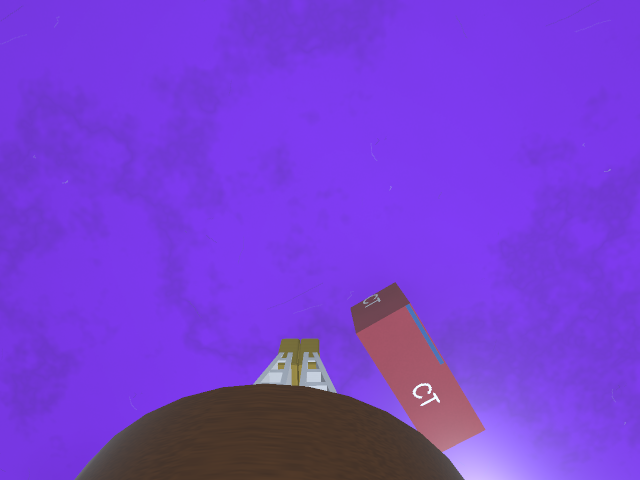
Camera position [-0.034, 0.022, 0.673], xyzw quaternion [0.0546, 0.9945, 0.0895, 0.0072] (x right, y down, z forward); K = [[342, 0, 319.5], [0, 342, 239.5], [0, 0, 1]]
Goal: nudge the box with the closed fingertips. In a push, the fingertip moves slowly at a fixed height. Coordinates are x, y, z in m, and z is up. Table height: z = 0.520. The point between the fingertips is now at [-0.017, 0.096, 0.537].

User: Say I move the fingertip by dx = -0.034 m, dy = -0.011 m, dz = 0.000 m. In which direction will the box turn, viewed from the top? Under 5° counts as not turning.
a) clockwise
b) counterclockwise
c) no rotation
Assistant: a

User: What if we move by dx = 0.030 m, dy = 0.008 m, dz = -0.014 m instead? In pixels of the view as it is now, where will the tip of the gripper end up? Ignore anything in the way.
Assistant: [242, 361]
